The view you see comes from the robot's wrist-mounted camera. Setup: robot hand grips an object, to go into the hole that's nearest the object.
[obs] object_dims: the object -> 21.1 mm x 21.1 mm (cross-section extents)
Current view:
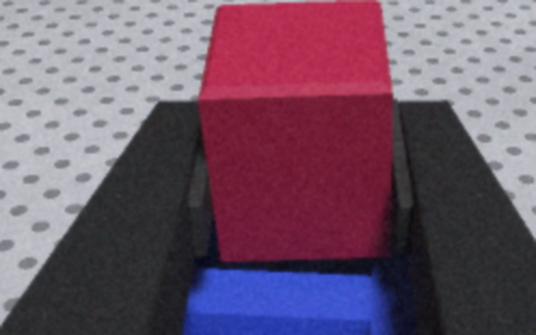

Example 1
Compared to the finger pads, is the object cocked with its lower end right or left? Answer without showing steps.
Right
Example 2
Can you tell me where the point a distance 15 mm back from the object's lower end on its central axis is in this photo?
(301, 118)
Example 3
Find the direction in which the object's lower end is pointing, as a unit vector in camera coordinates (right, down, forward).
[0.04, 0.80, 0.60]
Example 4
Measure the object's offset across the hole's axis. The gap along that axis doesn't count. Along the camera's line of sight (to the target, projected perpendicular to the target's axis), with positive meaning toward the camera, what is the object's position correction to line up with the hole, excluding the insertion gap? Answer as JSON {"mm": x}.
{"mm": -1.9}
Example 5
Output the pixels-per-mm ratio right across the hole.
7.2
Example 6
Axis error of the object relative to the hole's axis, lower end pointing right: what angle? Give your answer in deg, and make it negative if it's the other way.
2
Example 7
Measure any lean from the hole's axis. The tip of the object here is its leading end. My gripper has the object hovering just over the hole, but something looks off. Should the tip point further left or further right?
Further left.
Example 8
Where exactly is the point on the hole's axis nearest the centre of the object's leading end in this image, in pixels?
(287, 201)
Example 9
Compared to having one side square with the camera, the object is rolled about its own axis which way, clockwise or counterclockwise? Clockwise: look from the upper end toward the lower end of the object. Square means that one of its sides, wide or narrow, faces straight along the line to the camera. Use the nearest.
Clockwise
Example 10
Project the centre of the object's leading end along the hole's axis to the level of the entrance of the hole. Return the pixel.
(306, 224)
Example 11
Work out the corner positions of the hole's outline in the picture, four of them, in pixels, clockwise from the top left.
(218, 166), (373, 171), (371, 276), (188, 268)
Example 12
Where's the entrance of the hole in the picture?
(288, 216)
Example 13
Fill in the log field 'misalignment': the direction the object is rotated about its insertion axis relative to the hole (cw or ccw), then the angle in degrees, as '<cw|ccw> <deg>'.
ccw 4
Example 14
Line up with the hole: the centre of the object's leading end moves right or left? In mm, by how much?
2.6 mm left
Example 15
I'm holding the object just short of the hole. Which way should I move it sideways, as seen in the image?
Left.
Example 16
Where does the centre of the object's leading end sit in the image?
(306, 209)
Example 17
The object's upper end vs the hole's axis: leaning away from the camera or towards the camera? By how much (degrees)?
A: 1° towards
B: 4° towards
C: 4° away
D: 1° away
B
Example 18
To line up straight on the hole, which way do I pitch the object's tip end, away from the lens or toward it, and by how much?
Toward the lens, 4°
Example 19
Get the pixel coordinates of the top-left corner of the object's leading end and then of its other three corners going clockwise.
(241, 168), (373, 164), (382, 257), (230, 261)
